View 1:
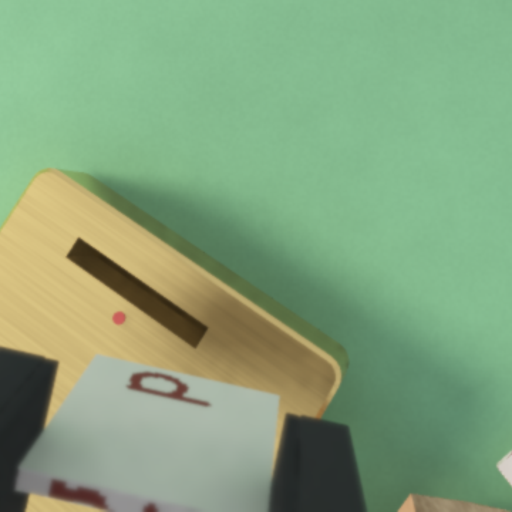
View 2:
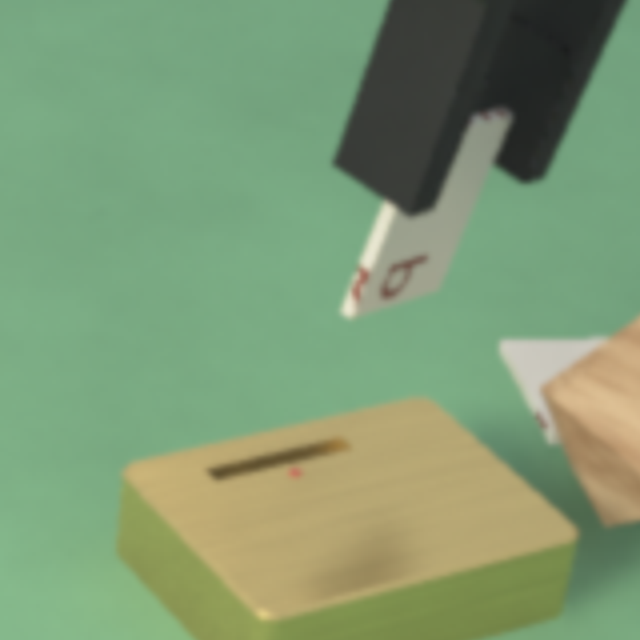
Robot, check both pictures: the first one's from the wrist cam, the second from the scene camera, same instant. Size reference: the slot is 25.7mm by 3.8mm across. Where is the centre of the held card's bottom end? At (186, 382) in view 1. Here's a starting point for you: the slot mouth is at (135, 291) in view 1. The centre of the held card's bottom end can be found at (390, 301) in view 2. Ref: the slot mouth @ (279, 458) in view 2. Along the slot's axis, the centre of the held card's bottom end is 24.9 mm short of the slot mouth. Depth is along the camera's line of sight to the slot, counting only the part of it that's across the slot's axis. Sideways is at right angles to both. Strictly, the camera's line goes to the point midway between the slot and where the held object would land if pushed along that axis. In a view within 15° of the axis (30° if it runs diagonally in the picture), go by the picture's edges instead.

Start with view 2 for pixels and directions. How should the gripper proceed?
Tilt the held card's back end 13 degrees to the left and 2 degrees toward the viewer, pivoting on its leading end. Twist it 19 degrees clockwise, as seen from its back end. Move the held card 14 mm to the left and 10 mm toward the viewer. Then slide it straight in.
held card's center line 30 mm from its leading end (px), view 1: (143, 497)
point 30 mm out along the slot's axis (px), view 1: (64, 309)
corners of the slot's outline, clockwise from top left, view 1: (78, 236), (208, 327), (195, 349), (65, 257)
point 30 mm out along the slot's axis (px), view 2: (300, 292)
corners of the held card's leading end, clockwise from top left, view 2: (340, 312), (428, 284), (438, 291), (350, 319)
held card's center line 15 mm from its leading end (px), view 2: (424, 219)
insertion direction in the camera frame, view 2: [-0.10, 0.79, 0.61]
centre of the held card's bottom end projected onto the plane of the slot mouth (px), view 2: (370, 437)
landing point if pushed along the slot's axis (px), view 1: (226, 354)
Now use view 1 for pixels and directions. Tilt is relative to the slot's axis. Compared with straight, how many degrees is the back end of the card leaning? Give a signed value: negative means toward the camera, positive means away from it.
-2°
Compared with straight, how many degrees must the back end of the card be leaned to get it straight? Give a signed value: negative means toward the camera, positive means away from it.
+2°
